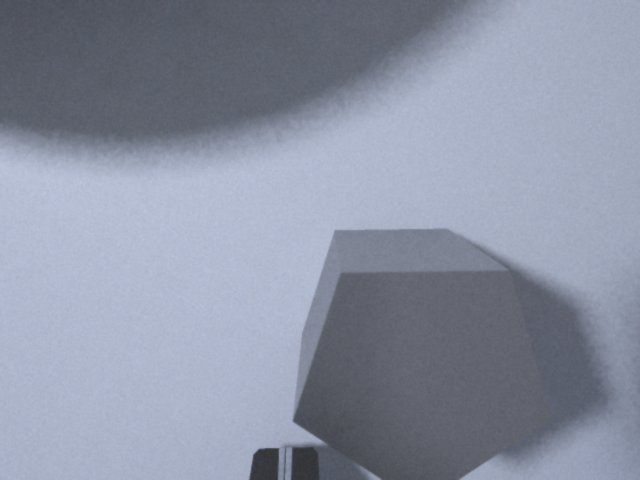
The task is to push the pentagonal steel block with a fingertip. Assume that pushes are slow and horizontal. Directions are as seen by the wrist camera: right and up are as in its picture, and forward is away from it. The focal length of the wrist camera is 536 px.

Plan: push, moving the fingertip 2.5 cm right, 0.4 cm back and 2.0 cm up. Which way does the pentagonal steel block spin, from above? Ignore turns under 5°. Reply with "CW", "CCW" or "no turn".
CCW

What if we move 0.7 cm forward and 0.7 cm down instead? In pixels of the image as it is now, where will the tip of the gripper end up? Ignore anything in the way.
[288, 471]
